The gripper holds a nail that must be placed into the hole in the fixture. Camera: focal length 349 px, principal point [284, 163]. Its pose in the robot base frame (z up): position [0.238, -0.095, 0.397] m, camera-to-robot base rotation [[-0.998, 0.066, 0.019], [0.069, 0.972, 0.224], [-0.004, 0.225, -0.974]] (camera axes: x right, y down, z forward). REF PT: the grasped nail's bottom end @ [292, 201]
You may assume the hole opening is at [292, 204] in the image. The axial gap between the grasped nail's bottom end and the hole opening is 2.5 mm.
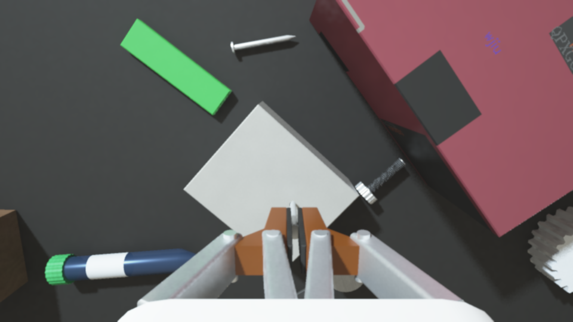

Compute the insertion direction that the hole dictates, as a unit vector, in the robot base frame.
[0.00, 0.00, -1.00]
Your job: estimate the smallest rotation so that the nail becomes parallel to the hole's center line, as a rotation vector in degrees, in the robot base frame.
[2, 0, 0]
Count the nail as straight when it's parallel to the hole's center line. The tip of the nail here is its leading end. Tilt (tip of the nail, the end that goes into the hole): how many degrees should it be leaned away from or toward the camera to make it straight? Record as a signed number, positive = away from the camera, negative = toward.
2°
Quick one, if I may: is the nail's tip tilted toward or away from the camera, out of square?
Toward
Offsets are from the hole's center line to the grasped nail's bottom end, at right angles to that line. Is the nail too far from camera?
No
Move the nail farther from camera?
Yes
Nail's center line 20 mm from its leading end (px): [293, 216]
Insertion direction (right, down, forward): [0.00, -0.22, 0.97]
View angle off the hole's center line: 20 degrees
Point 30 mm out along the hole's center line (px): [293, 227]
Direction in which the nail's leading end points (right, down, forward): [0.00, -0.26, 0.97]
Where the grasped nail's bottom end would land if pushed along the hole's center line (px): [292, 199]
